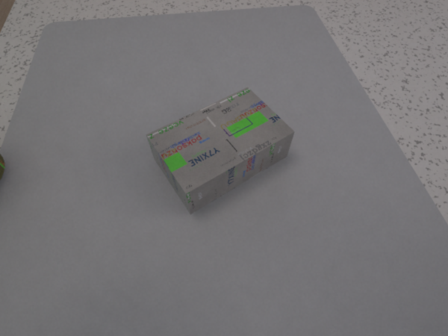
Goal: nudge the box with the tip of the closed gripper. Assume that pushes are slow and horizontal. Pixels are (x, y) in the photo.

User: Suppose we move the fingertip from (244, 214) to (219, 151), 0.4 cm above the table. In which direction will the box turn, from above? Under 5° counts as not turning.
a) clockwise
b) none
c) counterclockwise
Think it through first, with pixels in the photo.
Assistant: In the photo, it goes mostly up.
The center of mass is at (221, 146). Projected to the push's height, it's at (221, 155).
The push's line passes through the center of mass.
Pushing up, through the center of mass, slides it with almost no turn.
Answer: b
